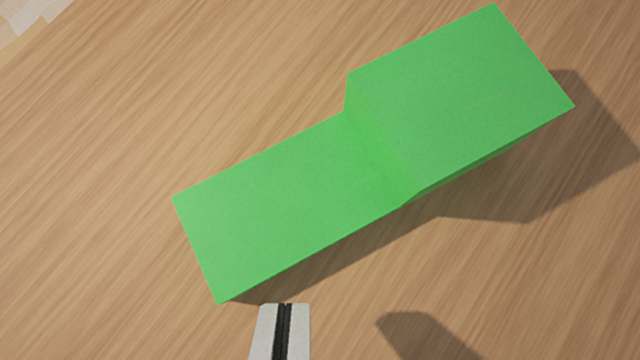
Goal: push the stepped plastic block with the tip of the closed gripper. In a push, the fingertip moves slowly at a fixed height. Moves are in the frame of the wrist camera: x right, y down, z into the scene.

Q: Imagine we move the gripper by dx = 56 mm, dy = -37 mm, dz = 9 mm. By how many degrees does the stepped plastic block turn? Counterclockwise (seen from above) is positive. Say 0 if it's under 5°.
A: 0
